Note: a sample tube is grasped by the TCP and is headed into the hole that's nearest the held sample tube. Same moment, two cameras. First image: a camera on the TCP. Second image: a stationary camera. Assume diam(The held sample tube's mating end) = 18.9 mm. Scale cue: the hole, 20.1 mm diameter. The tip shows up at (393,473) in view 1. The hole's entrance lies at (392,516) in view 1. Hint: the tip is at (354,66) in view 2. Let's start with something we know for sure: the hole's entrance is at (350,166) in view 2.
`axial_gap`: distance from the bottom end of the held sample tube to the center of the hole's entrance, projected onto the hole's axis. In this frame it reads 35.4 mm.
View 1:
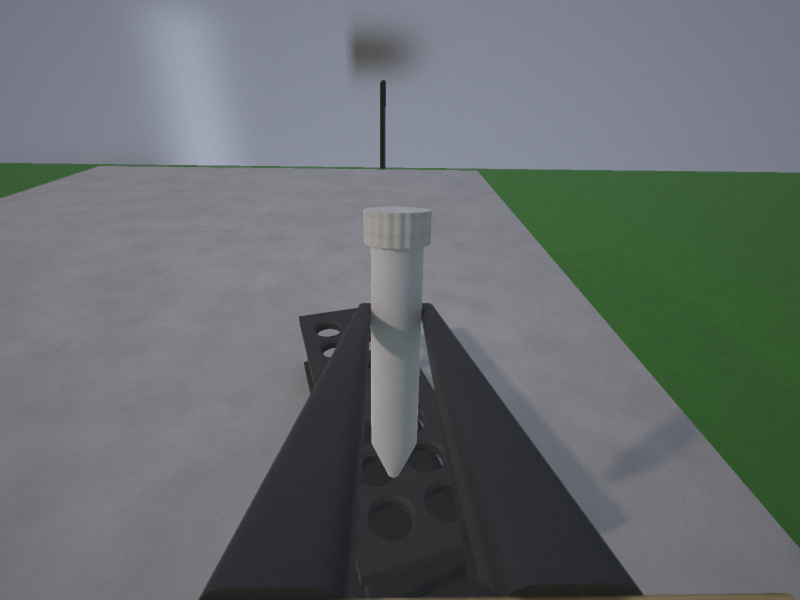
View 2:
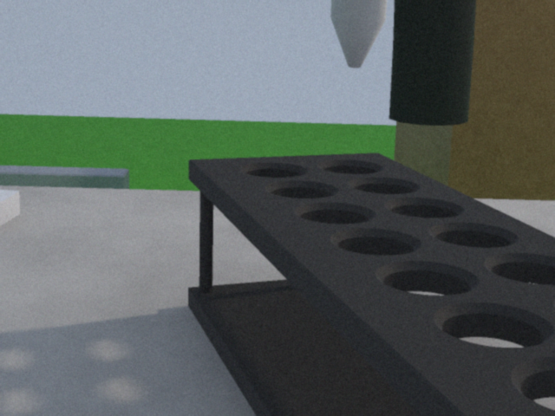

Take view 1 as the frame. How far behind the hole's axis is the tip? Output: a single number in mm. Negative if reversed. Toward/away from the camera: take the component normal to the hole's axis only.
-4

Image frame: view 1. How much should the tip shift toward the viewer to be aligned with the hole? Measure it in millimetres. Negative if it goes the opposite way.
-4

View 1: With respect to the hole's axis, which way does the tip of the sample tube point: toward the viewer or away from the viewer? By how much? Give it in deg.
toward, 11 degrees

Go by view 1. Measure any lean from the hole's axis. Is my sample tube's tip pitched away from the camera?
No.
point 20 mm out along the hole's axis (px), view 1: (392,489)
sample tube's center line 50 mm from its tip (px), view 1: (395,367)
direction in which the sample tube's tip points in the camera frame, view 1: [-0.01, 0.95, 0.31]
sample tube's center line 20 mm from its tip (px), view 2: (358,9)
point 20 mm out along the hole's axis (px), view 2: (353,111)
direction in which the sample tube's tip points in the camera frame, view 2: [-0.03, 0.89, 0.45]
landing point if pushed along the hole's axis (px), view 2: (349,164)
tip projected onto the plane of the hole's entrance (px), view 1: (392,524)
